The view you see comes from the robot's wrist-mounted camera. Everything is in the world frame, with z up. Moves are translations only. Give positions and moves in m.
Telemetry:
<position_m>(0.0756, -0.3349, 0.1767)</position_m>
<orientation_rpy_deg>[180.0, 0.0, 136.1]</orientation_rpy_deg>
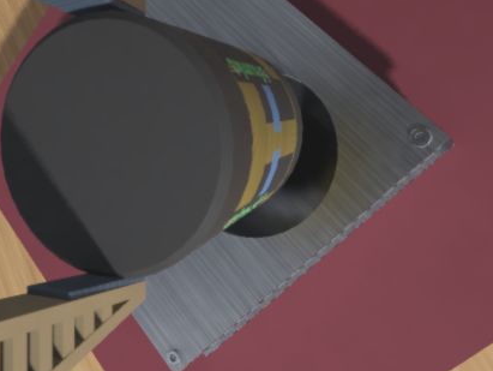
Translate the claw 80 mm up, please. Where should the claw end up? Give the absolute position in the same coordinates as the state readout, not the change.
(0.0756, -0.3349, 0.2567)
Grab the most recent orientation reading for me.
[180.0, 0.0, 136.1]
